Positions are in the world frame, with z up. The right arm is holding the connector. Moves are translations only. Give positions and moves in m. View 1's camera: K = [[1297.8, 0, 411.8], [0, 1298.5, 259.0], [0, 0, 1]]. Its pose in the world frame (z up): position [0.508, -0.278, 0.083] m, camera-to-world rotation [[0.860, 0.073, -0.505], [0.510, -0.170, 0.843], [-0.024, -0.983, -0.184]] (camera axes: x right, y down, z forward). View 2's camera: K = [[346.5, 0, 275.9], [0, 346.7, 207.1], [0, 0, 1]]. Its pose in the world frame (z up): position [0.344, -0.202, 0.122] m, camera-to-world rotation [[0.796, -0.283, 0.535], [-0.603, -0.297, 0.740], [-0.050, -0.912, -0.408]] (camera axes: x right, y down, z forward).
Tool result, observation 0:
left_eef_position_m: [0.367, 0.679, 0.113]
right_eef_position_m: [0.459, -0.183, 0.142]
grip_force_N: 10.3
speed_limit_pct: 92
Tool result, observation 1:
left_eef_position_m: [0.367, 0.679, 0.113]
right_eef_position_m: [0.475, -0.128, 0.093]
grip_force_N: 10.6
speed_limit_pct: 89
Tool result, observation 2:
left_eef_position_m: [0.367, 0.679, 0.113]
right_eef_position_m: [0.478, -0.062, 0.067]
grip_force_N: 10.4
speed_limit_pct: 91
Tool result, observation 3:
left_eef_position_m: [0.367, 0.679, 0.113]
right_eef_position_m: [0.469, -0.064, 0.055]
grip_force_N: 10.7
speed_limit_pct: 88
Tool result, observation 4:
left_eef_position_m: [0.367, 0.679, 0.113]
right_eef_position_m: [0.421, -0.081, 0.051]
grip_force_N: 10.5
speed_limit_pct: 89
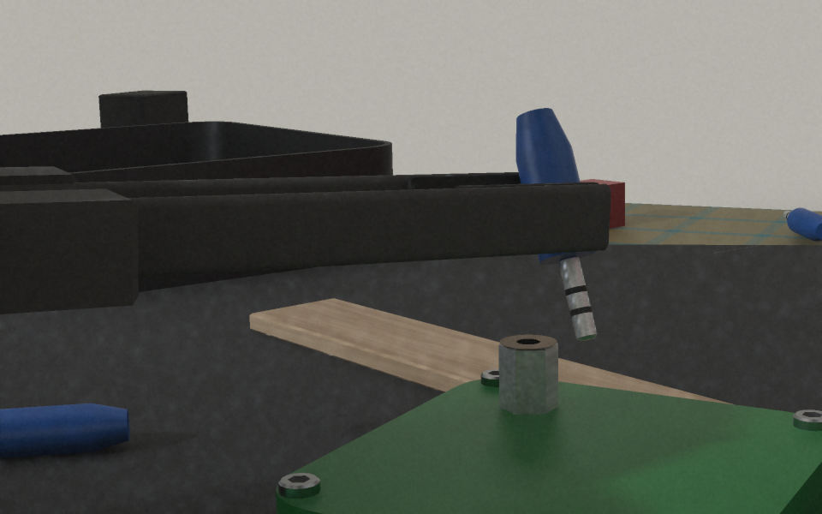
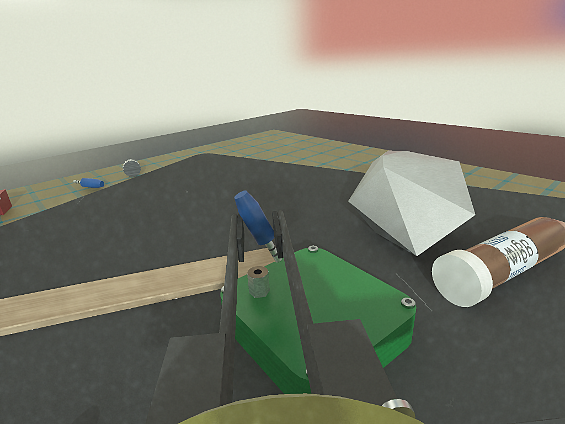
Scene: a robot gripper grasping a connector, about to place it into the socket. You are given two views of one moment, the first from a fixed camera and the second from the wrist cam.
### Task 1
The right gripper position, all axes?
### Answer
[0.421, -0.081, 0.051]
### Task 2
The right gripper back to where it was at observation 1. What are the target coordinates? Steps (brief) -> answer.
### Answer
Now at [0.421, -0.081, 0.051]
Move by [0.054, -0.047, 0.042]
x: 0.421 + 0.054 = 0.475
y: -0.081 - 0.047 = -0.128
z: 0.051 + 0.042 = 0.093
Answer: [0.475, -0.128, 0.093]
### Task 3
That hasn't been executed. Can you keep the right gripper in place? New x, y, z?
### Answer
[0.421, -0.081, 0.051]
